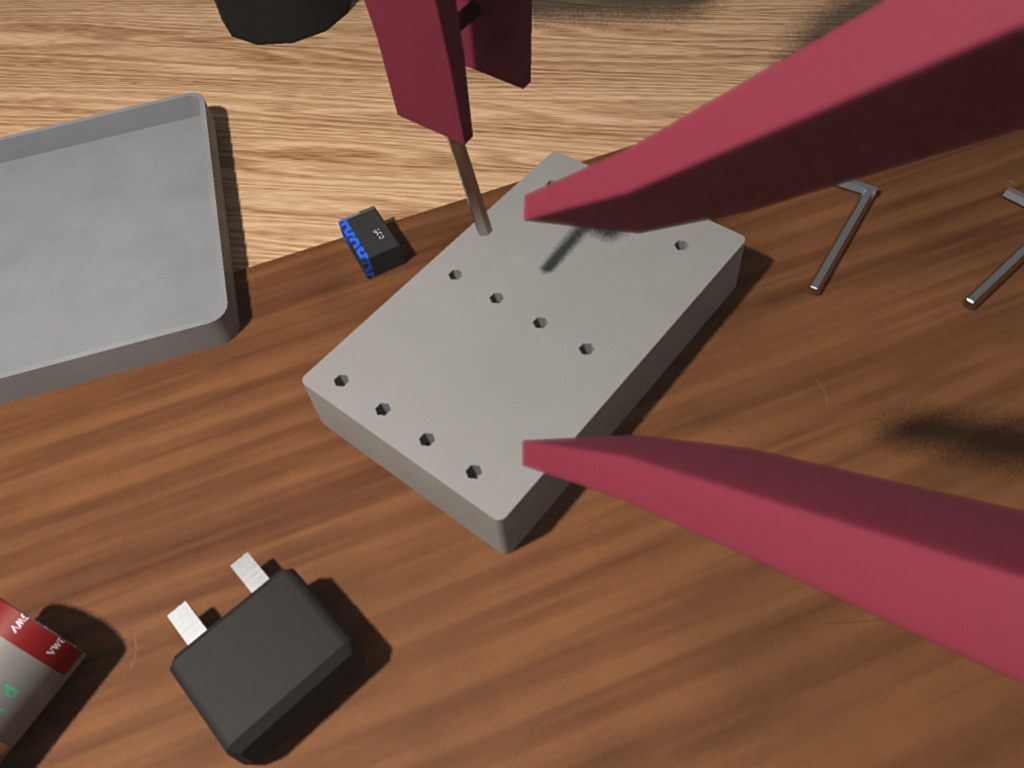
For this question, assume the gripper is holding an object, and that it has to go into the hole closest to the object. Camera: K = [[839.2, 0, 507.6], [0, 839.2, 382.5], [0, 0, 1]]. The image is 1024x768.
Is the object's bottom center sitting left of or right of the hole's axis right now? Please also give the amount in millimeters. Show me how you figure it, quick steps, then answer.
Bottom at [485, 231], hole at [496, 298]
Gap along the axis ≈ 34.1 mm
Pushed straight in, it lands at [495, 303]
Its miss has a component of 1.7 px left
Scale that way ≈ 2.88 px/mm
Offset = 1.7 / 2.88 = 0.6 mm
Answer: 0.6 mm left
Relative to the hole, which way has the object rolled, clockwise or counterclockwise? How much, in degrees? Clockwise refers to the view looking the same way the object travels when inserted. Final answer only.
4° counterclockwise
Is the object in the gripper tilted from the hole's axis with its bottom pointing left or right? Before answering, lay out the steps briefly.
Bottom at [485, 231]
30 mm back along its center line: [458, 150]
If it were straight, that would be at [474, 155]
The difference has a component of 15.0 px left
At about 3.5 px/mm, that's 15.0 / 3.5 = 4.3 mm
Its top leans asin(4.3 / 30) = 8° that way, so its bottom points right
Answer: right
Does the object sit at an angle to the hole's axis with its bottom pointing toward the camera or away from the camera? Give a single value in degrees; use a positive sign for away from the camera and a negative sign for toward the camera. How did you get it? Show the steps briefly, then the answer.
If it were straight, the object would be seen about 46° from end-on
It's seen about 54° from end-on
Its top leans 54 - 46 = 8° away from the camera, so its bottom points toward the camera
Answer: -8
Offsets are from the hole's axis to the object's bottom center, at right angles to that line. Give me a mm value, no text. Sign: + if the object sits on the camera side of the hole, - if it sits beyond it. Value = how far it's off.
2.4
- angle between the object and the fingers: 13°
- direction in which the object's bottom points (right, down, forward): [0.24, 0.65, 0.72]
